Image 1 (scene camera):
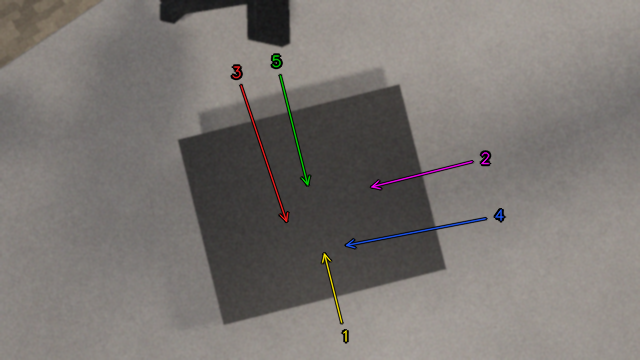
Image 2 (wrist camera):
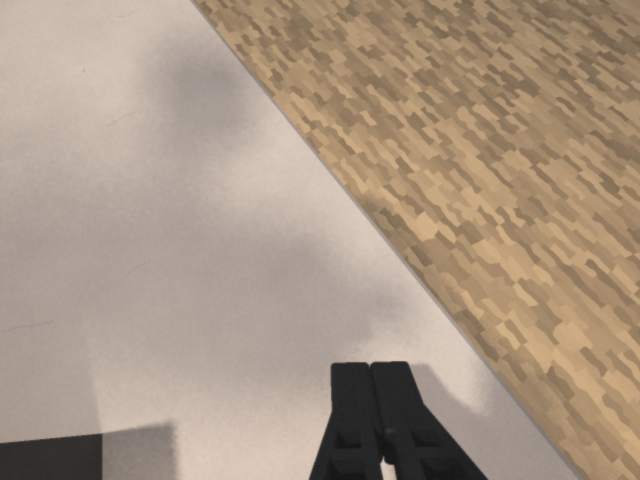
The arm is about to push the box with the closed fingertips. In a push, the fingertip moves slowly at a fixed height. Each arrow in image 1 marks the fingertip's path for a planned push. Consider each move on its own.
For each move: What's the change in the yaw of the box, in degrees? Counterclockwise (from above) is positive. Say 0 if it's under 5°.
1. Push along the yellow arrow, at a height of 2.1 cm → 0
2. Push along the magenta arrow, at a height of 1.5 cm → 0
